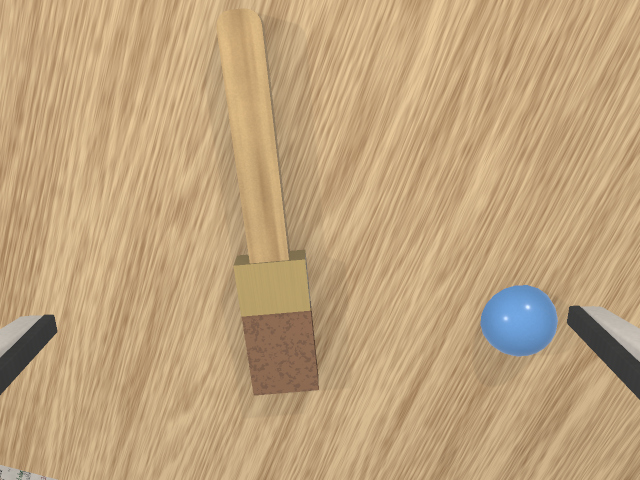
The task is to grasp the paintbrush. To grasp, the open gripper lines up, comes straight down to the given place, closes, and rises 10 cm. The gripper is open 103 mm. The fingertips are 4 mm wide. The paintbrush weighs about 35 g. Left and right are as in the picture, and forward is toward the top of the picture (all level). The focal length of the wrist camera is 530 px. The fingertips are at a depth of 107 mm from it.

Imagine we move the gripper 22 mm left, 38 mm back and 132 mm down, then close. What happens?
It's held firmly, and lifts cleanly.

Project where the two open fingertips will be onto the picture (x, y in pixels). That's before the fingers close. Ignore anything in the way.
(152, 260) and (376, 256)
